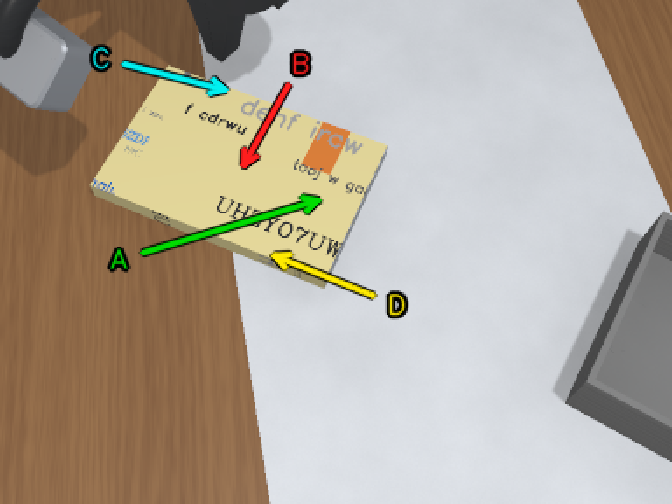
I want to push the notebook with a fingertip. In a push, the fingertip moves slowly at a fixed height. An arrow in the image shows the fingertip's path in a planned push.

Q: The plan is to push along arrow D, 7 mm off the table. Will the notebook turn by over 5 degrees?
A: Yes
